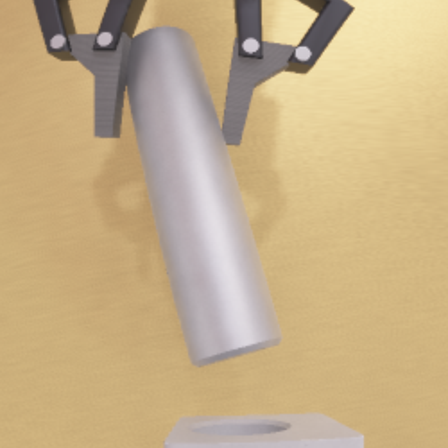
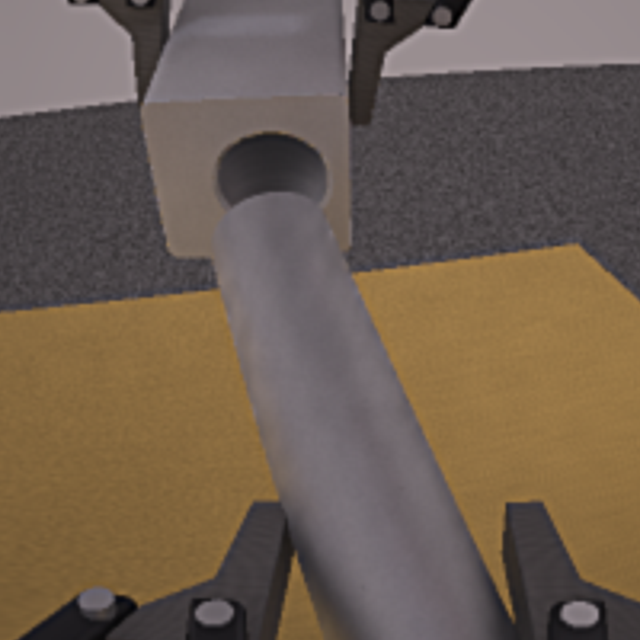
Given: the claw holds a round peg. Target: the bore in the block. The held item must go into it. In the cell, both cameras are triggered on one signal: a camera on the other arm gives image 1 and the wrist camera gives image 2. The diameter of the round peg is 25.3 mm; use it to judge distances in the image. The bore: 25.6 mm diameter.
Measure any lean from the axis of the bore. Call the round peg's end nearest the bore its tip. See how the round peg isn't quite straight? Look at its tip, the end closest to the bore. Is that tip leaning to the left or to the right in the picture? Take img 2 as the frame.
Left

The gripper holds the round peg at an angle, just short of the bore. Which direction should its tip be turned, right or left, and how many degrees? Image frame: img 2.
Right, 15.1 degrees

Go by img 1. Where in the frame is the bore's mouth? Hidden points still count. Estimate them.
(239, 426)

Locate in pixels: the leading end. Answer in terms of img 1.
(238, 355)

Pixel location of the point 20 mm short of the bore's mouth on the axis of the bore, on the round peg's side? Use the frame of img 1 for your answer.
(238, 351)

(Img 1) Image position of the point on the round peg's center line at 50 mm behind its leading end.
(192, 186)

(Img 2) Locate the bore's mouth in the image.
(272, 182)

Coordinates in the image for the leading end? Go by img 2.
(268, 236)

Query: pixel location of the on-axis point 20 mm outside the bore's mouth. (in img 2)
(268, 240)

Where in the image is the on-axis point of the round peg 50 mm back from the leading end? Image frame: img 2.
(338, 429)

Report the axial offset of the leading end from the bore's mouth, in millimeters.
18.8 mm

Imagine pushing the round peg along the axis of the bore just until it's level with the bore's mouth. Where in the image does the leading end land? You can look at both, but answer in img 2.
(272, 182)

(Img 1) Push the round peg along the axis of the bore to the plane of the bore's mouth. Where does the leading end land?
(239, 426)
